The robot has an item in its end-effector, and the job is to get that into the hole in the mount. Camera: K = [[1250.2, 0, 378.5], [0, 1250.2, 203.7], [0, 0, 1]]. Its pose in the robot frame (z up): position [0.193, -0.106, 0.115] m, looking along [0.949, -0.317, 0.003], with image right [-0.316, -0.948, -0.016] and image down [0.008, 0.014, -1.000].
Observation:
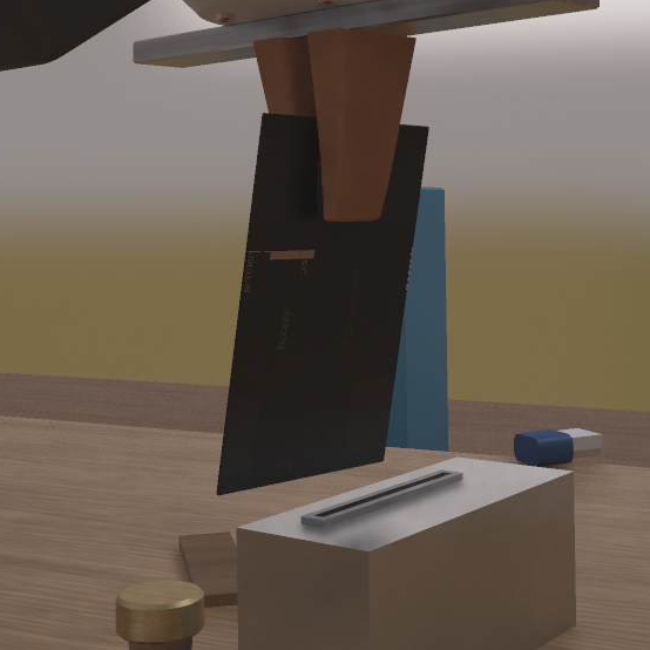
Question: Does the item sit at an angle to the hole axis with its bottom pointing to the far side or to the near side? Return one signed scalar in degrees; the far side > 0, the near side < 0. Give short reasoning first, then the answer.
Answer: If it were straight, the item would be seen about 78° from end-on
It's seen about 71° from end-on
Its upper end leans 78 - 71 = 7° to the near side, so its bottom points to the far side
Answer: 7
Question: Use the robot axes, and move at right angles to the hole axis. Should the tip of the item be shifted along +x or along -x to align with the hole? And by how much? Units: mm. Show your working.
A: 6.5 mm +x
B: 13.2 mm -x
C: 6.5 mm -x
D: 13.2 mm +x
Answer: Move right ≈ 20.0 mm, along [-0.29, -0.96, 0.00]
Move to the far side ≈ 12.8 mm, along [0.96, -0.29, 0.00]
x: 20.0 × -0.29 + 12.8 × 0.96 = 6.5 mm
Answer: A
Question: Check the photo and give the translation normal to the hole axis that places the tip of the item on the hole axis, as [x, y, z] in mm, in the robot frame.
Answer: [6.4, -22.9, 0.0]
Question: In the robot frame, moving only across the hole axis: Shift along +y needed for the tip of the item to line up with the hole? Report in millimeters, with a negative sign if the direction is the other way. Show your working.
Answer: Move right ≈ 20.0 mm, along [-0.29, -0.96, 0.00]
Move to the far side ≈ 12.8 mm, along [0.96, -0.29, 0.00]
y: 20.0 × -0.96 + 12.8 × -0.29 = -22.9 mm
Answer: -22.9
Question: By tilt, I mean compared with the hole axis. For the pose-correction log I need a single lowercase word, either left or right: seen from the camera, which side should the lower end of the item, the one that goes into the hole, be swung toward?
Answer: right
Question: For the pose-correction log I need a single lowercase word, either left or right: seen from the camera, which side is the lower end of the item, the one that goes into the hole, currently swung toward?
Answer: left
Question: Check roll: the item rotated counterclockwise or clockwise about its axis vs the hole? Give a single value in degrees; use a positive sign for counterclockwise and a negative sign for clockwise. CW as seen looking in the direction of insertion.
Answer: -7
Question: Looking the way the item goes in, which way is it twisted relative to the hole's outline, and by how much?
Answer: Clockwise, 7°
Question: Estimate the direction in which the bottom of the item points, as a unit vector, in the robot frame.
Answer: [0.15, 0.10, -0.98]
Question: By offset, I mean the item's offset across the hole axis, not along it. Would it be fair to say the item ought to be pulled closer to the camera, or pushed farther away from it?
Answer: pushed
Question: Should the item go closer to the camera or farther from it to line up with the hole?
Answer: Farther
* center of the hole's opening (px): (387, 492)
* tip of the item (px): (305, 477)
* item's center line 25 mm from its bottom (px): (318, 375)
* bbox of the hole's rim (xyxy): [313, 472, 452, 517]
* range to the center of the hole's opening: 32.0 cm
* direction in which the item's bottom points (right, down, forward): [-0.13, 0.99, 0.11]
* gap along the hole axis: 7.1 mm
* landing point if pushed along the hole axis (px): (305, 506)
